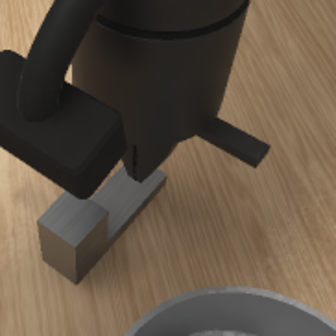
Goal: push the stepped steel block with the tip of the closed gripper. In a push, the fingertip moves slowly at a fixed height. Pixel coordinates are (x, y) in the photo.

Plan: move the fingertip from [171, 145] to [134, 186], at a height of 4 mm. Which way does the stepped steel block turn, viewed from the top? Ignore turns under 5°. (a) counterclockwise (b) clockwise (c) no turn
c
